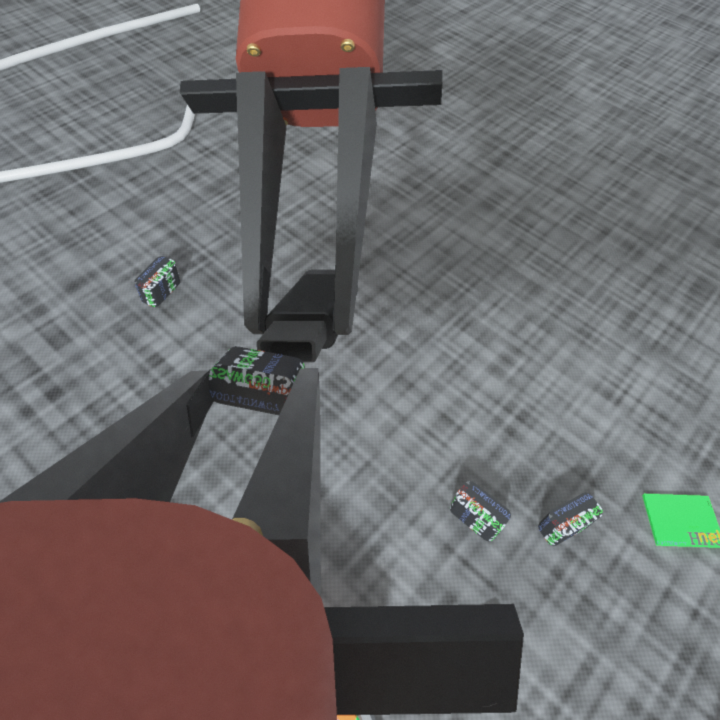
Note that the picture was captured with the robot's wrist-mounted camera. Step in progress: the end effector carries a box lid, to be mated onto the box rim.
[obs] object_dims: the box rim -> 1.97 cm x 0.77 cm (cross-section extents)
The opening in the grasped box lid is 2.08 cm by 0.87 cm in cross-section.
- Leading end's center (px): (265, 369)
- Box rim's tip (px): (286, 351)
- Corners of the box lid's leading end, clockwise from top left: (228, 343), (306, 359), (301, 395), (225, 380)
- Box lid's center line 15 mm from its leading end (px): (251, 389)
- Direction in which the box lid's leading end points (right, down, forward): [0.11, -0.36, 0.93]
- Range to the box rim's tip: 19.1 cm
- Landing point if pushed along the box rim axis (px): (277, 351)
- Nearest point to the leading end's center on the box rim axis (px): (274, 369)
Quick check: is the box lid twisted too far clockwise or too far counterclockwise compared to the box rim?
clockwise
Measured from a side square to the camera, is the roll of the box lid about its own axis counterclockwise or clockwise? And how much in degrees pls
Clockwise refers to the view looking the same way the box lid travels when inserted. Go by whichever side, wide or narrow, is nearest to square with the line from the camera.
Counterclockwise, 25.5 deg
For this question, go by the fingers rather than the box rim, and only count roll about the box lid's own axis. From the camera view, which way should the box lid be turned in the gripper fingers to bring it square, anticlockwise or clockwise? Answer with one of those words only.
anticlockwise
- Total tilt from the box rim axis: 0.2 deg
